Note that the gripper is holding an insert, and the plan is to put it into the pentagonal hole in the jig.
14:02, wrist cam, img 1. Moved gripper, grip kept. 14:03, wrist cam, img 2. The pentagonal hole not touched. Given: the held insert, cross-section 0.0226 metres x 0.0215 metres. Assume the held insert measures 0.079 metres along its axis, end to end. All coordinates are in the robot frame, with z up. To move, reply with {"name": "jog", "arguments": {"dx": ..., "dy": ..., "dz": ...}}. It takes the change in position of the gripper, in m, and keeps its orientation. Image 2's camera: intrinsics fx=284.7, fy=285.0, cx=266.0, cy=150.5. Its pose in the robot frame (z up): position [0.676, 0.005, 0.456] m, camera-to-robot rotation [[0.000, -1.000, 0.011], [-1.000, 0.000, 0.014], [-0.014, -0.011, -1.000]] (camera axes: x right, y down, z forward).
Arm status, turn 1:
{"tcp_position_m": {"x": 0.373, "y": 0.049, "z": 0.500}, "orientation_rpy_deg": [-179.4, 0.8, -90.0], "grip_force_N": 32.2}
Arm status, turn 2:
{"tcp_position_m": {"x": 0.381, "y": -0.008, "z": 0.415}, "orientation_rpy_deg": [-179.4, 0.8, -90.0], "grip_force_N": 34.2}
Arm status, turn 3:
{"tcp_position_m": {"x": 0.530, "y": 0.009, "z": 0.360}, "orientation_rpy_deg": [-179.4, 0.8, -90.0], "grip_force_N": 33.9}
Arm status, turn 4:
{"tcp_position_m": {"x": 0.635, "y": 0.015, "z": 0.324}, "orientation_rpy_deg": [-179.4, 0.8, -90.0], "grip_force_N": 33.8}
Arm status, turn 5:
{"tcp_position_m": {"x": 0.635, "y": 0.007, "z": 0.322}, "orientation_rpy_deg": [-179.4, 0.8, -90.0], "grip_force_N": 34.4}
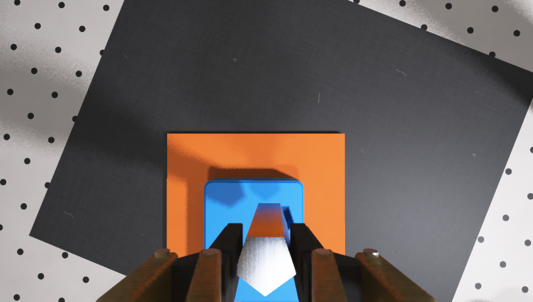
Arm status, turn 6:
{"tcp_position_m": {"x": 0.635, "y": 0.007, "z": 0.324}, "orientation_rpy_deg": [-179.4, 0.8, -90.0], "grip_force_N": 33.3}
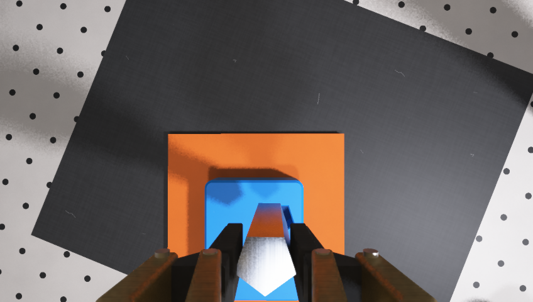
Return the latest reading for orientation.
[-179.4, 0.8, -90.0]
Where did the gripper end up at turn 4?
{"x": 0.635, "y": 0.015, "z": 0.324}
